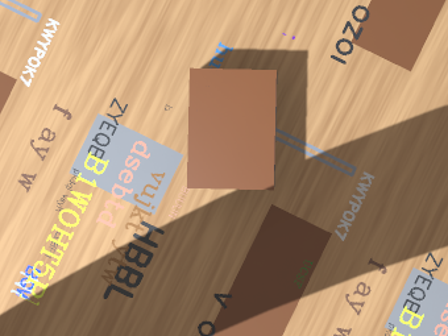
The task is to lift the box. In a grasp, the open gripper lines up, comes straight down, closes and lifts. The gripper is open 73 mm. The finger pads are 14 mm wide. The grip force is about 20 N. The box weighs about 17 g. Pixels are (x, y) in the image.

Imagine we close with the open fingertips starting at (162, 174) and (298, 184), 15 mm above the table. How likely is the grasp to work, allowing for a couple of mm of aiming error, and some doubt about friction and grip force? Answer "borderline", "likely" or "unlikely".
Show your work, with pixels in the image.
Way in: clear.
The fingers overlap it by 8 mm from their tips.
Width at the pads: 45 mm
Once gripped, the pads press on it head-on.
Weight: about 17 g
Center of mass: (233, 128), 28 mm horizontally from the middle of where it's gripped
The pads can hold that.
Answer: likely
